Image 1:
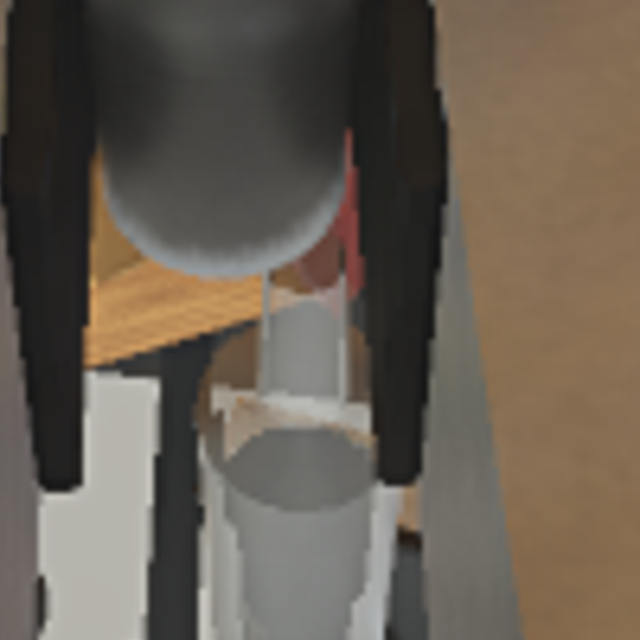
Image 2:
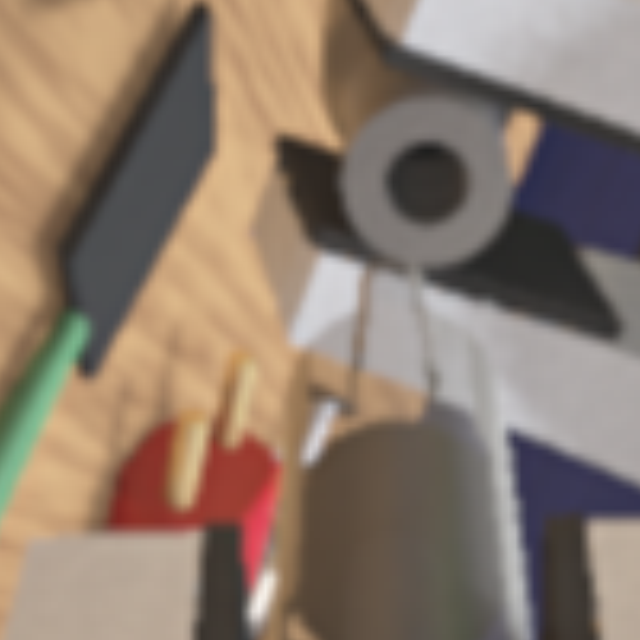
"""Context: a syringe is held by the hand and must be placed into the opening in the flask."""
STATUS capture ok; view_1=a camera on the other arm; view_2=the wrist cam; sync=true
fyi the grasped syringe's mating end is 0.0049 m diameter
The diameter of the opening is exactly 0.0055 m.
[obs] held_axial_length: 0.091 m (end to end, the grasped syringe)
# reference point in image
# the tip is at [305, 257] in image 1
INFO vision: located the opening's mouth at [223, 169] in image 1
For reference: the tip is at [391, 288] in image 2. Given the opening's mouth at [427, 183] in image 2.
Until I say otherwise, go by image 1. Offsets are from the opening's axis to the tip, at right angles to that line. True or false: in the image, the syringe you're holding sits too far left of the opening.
False
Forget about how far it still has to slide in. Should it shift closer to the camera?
Yes
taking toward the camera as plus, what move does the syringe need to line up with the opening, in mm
+1.3 mm
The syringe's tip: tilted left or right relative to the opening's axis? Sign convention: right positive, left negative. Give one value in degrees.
-0.8
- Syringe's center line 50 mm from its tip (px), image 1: [298, 614]
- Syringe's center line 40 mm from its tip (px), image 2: [397, 608]
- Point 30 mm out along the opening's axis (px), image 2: [441, 362]
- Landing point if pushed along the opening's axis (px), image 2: [389, 232]
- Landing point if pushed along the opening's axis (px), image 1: [310, 145]
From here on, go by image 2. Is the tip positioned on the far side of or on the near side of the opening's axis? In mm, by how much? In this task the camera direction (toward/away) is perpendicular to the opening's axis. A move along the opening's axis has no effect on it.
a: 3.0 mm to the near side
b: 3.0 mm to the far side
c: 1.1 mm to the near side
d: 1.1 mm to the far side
b
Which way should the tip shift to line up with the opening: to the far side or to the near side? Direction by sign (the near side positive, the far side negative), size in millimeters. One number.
3.0
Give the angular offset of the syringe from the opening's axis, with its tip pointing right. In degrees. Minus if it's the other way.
0.2
